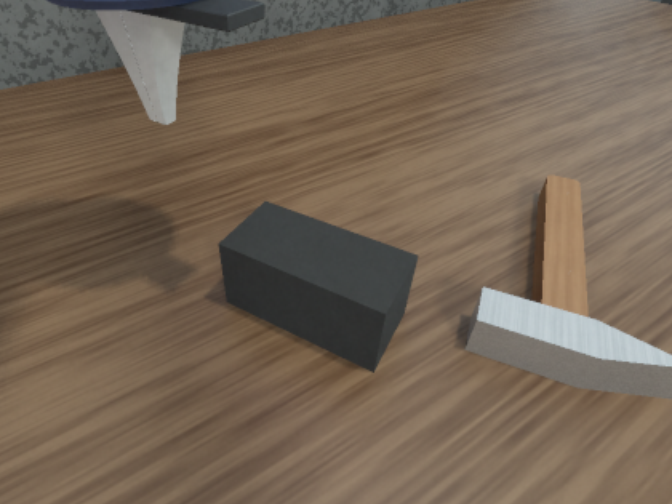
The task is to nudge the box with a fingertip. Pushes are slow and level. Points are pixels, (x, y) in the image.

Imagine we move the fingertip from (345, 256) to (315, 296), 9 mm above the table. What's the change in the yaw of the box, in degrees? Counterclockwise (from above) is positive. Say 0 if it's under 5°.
0
